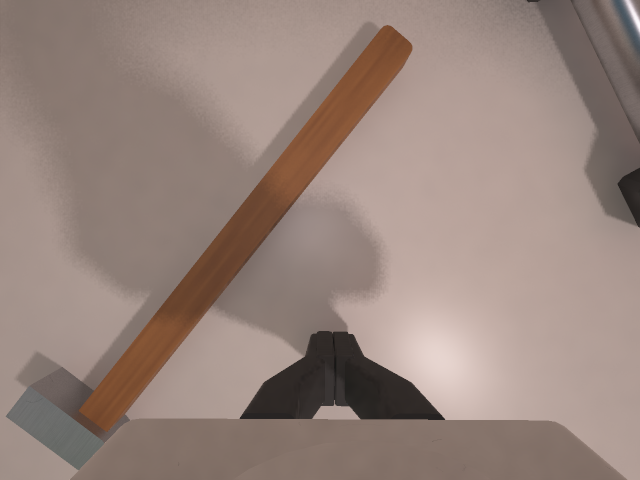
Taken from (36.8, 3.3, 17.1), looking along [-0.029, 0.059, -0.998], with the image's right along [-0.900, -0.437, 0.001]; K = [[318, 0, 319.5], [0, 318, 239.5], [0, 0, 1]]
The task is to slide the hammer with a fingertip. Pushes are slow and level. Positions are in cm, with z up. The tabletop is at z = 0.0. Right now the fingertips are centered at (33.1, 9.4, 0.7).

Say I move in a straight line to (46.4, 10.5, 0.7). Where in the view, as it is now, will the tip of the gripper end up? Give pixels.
(93, 261)

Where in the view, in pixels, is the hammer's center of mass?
(110, 394)

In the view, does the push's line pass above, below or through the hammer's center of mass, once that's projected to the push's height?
Above it

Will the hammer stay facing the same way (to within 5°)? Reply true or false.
false
